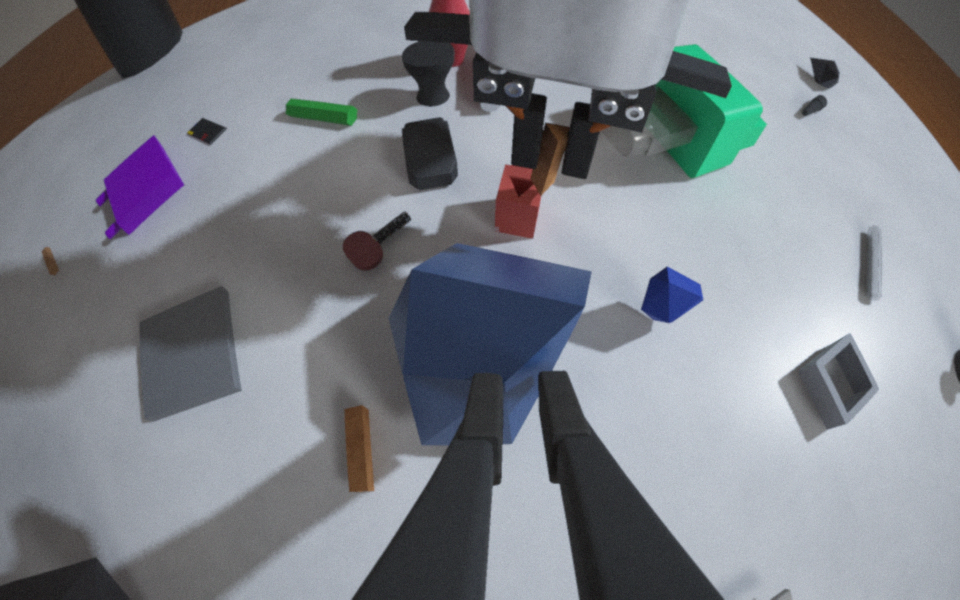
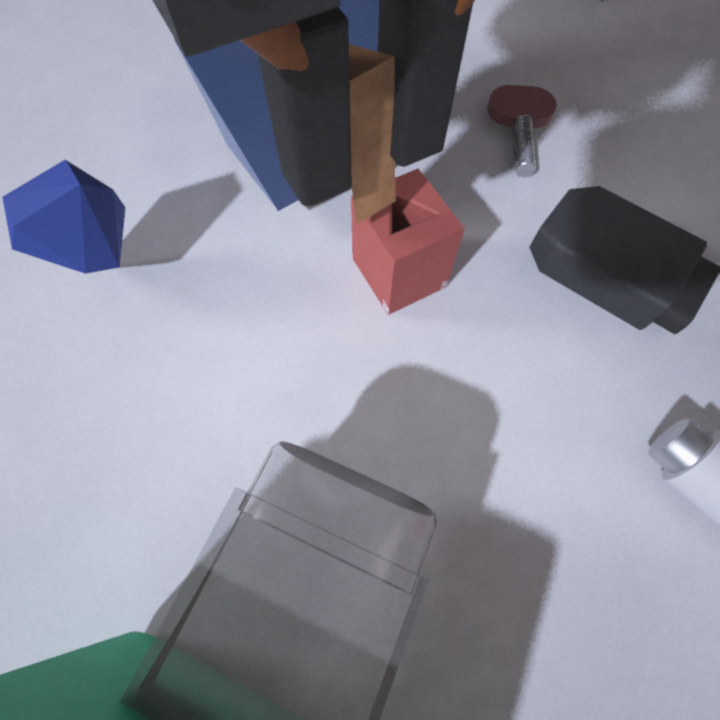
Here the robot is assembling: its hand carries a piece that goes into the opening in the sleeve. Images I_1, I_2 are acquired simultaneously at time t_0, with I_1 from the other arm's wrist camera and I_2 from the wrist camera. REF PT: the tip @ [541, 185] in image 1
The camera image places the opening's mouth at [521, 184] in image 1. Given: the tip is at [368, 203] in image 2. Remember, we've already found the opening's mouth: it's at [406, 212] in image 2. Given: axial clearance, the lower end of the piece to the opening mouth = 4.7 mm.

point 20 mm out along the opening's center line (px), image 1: [524, 151]
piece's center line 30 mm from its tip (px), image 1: [557, 134]
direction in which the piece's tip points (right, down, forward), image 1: [-0.07, 0.40, 0.91]
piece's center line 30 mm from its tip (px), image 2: [357, 74]
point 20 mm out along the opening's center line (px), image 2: [417, 138]
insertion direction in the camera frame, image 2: [0.00, 0.39, 0.92]
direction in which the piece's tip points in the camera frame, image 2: [0.08, 0.35, 0.93]
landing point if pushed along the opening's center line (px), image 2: [368, 218]
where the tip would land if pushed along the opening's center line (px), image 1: [540, 192]
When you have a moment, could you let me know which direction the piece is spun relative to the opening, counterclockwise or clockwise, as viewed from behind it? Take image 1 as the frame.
Counterclockwise
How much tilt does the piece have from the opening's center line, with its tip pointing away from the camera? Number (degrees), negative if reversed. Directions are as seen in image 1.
0
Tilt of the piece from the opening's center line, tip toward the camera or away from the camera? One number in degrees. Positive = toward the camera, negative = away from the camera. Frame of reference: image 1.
0
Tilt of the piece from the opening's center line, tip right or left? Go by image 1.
left
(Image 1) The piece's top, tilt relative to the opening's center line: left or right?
right
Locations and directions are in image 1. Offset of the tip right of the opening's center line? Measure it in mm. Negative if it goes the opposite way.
8.4
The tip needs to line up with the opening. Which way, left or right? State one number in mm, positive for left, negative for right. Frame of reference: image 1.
8.4
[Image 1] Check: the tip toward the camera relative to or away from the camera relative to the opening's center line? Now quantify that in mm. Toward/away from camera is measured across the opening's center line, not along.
toward, 3.0 mm
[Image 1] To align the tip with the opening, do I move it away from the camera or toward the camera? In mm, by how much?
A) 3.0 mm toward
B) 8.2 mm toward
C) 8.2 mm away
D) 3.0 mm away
D
